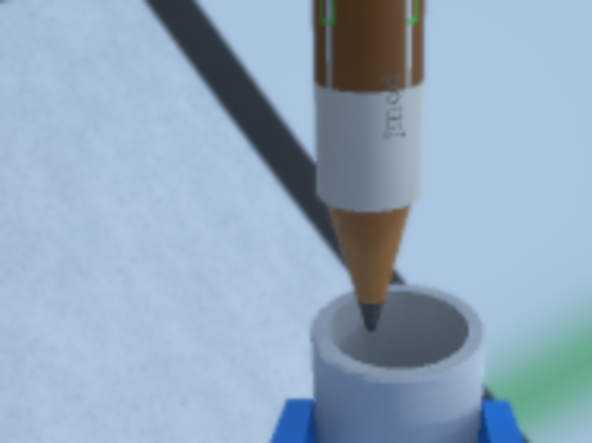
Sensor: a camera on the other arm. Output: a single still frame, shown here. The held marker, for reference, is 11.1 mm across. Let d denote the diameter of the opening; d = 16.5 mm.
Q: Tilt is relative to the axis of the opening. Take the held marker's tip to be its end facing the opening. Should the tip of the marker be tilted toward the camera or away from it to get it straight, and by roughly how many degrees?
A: Away from the camera, 2°

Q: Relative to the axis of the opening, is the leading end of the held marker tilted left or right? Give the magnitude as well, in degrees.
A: 0°

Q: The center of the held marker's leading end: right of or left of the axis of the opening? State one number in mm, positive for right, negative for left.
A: -3.1
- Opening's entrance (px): (398, 327)
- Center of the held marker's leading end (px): (371, 329)
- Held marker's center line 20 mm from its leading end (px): (369, 164)
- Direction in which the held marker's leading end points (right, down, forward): [-0.01, 0.94, 0.35]
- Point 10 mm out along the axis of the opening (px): (399, 252)
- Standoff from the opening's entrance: 1.3 mm
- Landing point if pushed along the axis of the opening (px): (371, 338)
